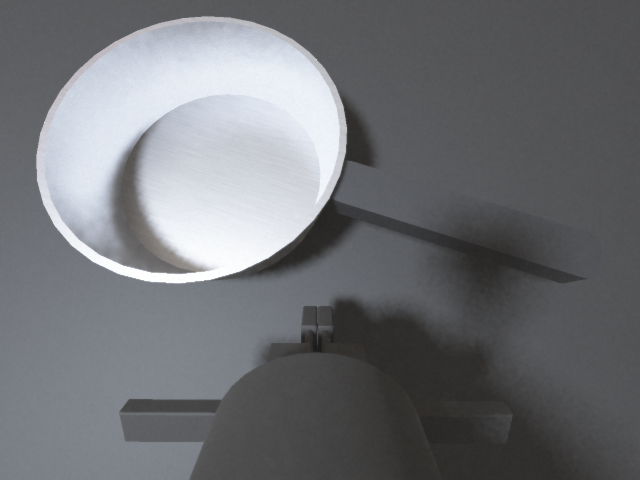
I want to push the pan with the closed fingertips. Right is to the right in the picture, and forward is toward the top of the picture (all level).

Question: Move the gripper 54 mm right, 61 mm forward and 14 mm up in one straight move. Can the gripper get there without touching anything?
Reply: No

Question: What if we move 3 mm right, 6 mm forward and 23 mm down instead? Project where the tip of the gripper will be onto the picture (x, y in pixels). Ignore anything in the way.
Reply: [323, 319]

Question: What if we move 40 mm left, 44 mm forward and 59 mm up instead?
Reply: [191, 188]
